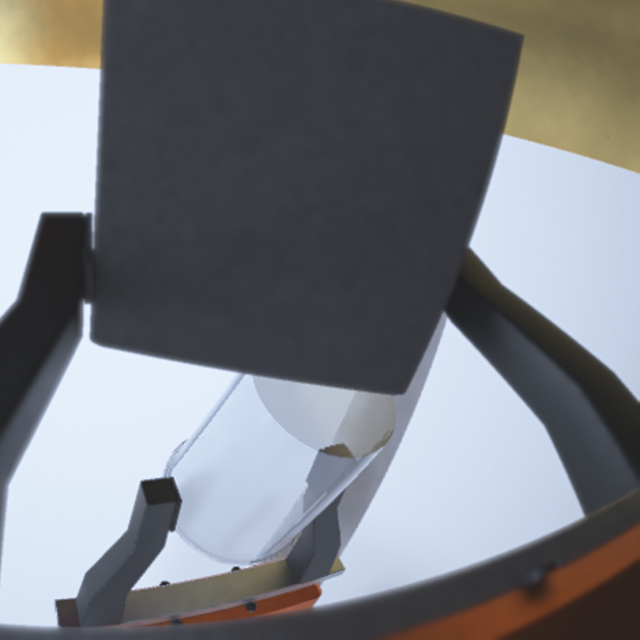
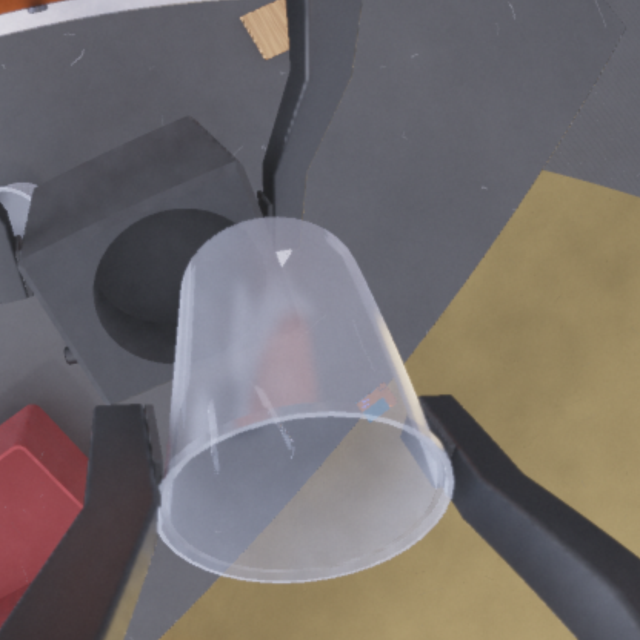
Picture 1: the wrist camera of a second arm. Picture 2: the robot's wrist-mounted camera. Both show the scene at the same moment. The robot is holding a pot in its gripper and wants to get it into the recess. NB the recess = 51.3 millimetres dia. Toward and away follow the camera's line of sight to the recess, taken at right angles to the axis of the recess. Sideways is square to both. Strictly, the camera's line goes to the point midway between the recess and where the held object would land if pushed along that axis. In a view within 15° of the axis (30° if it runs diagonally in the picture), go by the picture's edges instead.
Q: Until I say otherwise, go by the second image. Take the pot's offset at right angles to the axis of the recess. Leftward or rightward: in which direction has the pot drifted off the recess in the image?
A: Rightward

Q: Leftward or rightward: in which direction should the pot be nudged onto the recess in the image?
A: Leftward

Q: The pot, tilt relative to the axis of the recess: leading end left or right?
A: right

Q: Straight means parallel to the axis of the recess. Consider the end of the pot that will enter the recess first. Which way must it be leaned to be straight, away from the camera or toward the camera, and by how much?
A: Away from the camera, 4.4°

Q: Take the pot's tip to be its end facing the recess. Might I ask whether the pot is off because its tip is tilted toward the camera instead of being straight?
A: Yes
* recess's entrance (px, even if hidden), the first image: (270, 305)
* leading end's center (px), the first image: (327, 386)
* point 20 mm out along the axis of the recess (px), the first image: (253, 365)
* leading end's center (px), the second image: (272, 296)
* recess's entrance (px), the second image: (181, 291)
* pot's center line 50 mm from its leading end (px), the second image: (297, 449)
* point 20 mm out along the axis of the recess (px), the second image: (193, 325)
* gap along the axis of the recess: 22.7 mm
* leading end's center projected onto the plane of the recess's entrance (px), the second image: (249, 260)
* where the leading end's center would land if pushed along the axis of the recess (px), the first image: (352, 319)

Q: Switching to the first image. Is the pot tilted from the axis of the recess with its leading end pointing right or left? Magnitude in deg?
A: right, 12.6°

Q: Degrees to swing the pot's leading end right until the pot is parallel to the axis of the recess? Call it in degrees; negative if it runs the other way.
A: -12.6
